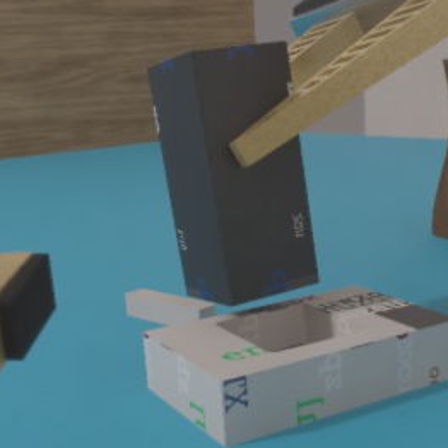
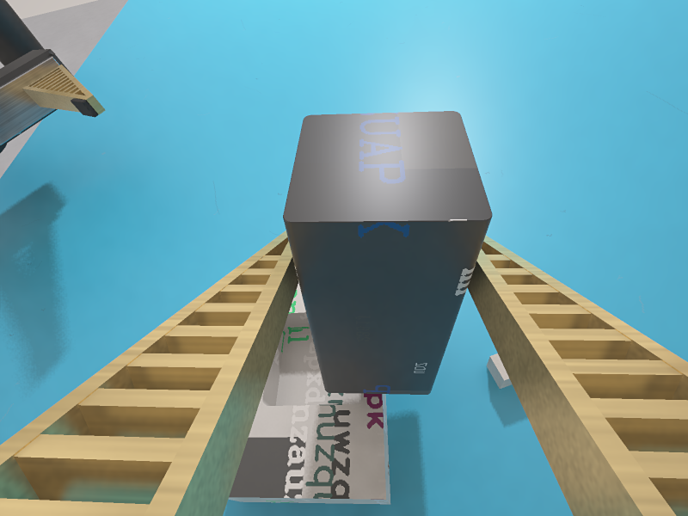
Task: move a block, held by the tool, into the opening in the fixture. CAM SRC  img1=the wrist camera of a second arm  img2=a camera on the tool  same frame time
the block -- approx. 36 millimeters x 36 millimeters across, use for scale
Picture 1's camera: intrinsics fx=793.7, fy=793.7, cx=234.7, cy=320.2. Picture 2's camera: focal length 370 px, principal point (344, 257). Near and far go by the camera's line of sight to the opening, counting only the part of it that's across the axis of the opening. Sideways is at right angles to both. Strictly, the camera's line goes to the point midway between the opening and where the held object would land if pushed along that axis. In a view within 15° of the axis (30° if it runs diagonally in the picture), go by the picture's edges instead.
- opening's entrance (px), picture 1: (289, 325)
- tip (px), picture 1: (251, 289)
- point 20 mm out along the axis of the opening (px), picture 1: (287, 267)
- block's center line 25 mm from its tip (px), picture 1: (240, 219)
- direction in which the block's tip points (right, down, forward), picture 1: [0.16, 0.96, 0.23]
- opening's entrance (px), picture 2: (315, 354)
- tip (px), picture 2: (376, 344)
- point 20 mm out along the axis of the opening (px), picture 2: (302, 332)
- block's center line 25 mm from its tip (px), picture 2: (377, 307)
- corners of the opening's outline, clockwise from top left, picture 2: (275, 314), (363, 308), (364, 403), (261, 406)
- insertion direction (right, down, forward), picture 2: [0.17, 0.60, 0.79]
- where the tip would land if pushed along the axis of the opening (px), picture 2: (378, 352)
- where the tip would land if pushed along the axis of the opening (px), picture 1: (252, 308)
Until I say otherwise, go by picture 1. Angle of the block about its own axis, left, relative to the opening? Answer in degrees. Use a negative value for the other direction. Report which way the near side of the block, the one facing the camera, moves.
0.5
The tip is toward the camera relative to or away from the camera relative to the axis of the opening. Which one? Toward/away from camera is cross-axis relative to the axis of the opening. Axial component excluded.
away
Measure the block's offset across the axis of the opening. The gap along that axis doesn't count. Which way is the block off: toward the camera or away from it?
Away from the camera, 21.3 mm.
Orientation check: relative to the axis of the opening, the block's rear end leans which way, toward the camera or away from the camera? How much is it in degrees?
4.0 degrees away
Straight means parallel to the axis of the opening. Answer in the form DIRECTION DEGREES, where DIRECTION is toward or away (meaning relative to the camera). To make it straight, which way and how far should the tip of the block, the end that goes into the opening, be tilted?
away 4.0
